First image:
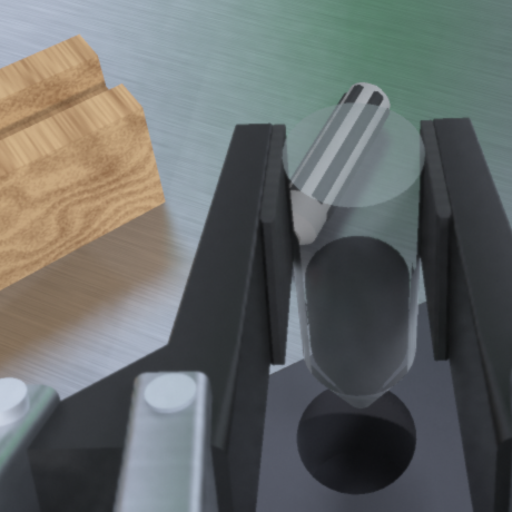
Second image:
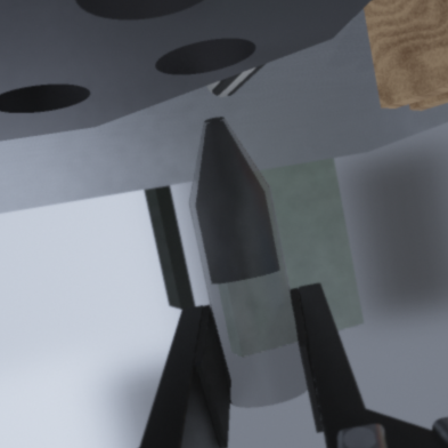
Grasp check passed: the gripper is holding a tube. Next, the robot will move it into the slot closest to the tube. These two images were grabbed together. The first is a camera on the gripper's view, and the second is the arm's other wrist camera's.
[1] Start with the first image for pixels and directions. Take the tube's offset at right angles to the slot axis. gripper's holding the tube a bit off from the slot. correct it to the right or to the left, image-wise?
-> to the left
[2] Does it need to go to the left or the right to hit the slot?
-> left
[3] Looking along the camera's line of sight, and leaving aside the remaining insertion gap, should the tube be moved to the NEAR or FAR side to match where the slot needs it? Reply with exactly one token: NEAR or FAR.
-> NEAR
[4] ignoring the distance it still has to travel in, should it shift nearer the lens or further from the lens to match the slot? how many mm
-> nearer the lens, 1 mm
